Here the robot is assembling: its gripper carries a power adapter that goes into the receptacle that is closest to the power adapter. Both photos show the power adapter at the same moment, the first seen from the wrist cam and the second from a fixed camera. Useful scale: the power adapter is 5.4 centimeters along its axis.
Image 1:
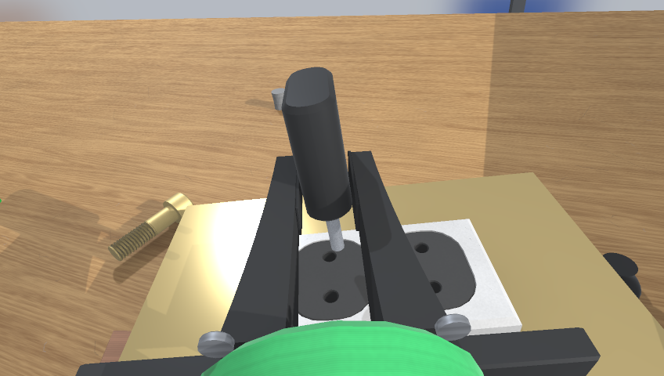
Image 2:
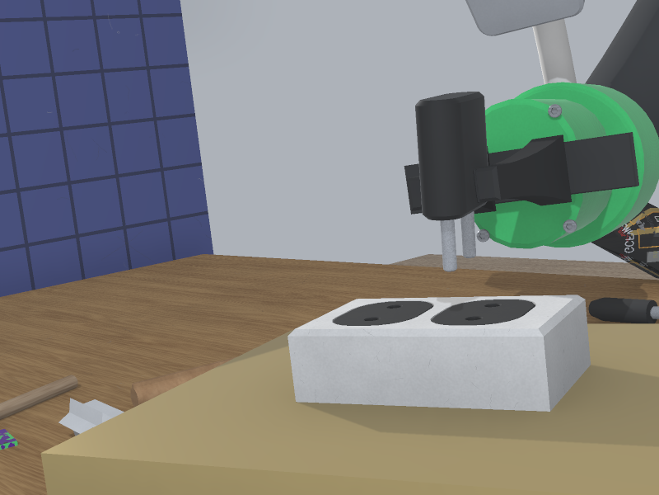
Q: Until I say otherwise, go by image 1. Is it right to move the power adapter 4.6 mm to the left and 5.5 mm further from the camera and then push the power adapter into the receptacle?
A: Not yet. That move goes the wrong way. Swing the power adapter's top 3 degrees to the right and 3 degrees nearer to the camera, pivoting on its tip. Shift the power adapter 4.6 mm to the left and 5.5 mm nearer to the camera. Then push it straight in.
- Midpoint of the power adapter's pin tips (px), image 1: (336, 229)
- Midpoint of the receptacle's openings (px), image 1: (330, 275)
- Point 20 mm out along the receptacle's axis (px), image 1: (324, 236)
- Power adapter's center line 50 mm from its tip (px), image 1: (310, 97)
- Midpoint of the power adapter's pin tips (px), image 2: (460, 263)
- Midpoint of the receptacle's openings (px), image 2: (483, 311)
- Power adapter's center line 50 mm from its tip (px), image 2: (451, 107)
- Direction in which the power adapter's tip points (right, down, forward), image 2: [0.08, 0.98, 0.20]
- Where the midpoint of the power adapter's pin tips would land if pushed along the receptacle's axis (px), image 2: (465, 315)
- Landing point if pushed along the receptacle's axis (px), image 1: (340, 262)
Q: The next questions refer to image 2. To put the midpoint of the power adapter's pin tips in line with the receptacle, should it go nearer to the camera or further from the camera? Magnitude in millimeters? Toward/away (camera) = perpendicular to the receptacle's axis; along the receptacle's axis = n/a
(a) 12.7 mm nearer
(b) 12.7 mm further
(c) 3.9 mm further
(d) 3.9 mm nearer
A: c
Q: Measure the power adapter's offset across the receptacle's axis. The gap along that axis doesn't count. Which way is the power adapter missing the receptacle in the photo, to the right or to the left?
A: It's missing it to the left.
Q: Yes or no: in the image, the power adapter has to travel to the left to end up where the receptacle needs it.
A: No
